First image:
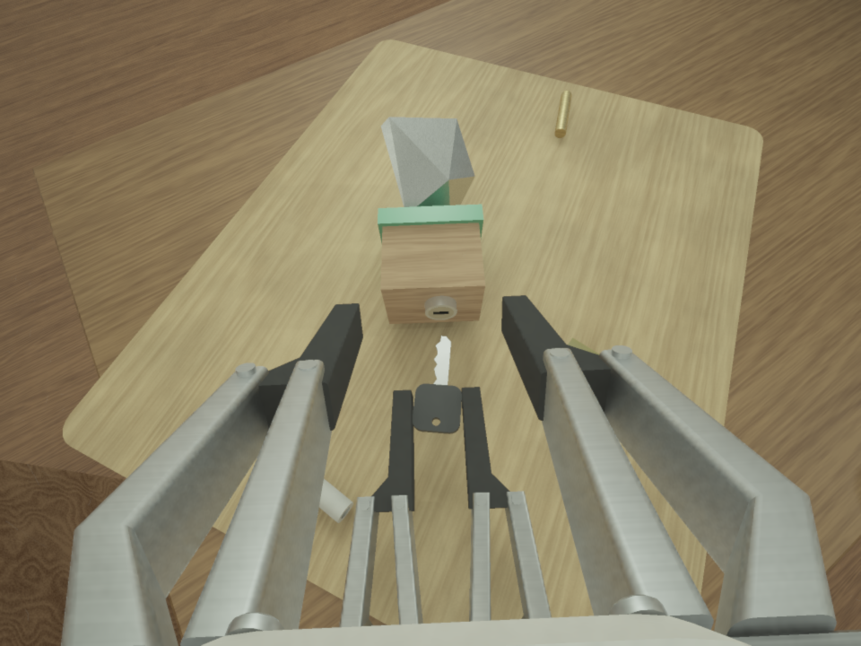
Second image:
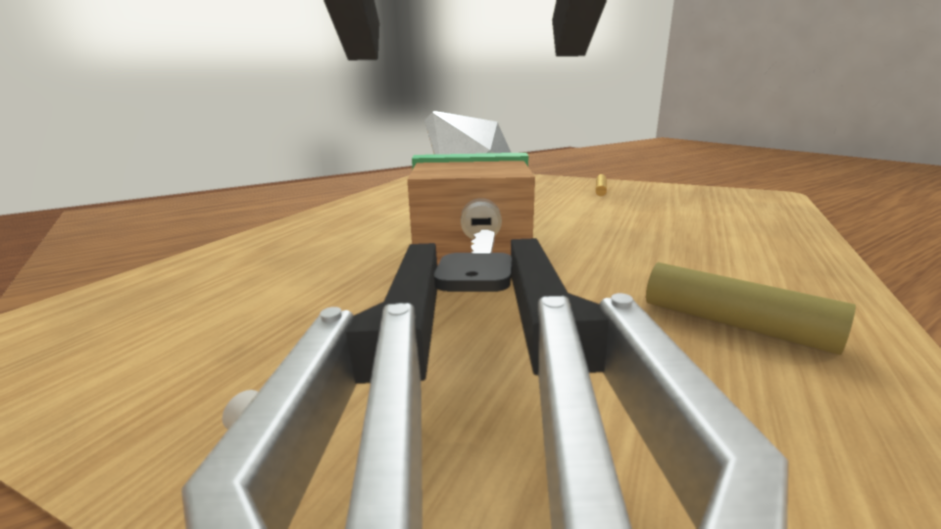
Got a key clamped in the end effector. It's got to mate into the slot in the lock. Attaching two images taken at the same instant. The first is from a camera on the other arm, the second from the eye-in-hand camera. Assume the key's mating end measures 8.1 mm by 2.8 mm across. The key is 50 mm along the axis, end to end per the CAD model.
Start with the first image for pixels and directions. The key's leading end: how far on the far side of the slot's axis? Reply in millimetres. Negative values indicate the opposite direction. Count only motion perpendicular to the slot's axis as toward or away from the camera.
1
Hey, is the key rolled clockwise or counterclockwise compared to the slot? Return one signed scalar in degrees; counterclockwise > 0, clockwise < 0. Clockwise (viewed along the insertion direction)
2
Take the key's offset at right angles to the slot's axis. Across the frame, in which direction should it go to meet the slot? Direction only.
left
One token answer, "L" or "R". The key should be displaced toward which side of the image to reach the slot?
L
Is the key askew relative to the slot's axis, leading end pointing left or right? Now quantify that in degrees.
7 degrees right
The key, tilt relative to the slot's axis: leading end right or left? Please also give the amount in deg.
7 degrees right
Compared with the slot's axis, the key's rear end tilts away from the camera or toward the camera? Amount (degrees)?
0 degrees
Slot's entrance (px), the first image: (440, 312)
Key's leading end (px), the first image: (443, 337)
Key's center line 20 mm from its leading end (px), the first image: (440, 373)
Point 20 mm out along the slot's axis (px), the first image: (442, 346)
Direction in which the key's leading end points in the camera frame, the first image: [0.09, -0.89, 0.45]
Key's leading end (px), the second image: (484, 233)
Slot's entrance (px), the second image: (481, 221)
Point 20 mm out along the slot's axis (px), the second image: (482, 236)
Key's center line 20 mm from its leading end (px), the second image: (479, 251)
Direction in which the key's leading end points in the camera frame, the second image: [0.11, -0.37, 0.92]
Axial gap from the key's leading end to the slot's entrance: 14 mm
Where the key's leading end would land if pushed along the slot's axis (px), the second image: (483, 222)
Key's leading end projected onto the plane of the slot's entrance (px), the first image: (442, 313)
